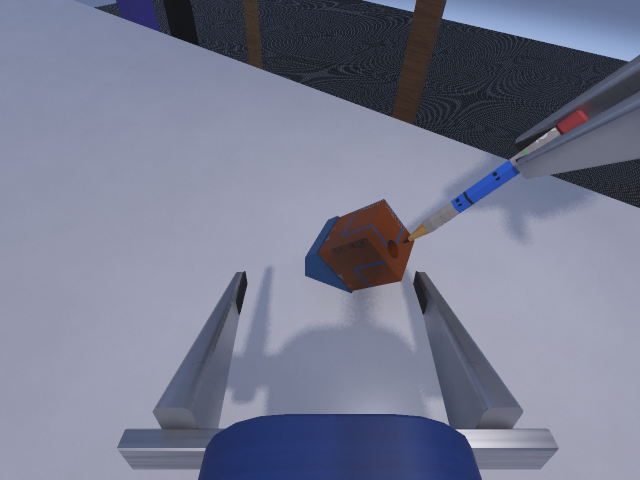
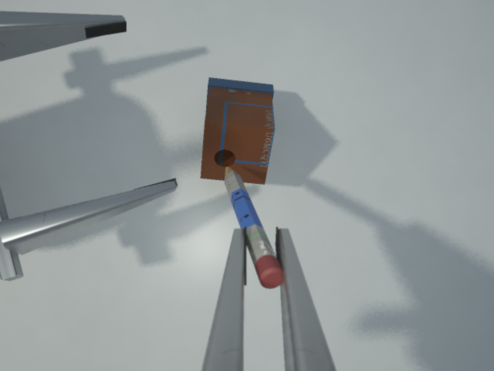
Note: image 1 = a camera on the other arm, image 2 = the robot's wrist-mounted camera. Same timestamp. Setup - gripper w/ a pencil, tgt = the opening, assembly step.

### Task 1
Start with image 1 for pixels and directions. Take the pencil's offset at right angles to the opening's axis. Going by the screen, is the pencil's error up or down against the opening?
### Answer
The error is up on the screen.
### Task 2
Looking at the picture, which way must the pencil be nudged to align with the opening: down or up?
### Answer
Down
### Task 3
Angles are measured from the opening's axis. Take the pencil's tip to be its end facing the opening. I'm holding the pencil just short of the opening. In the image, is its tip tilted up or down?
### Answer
Down
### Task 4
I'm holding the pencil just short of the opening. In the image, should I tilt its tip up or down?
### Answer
Up
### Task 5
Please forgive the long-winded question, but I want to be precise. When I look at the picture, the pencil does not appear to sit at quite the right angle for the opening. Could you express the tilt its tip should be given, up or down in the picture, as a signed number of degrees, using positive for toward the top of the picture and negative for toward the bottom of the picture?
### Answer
+16°
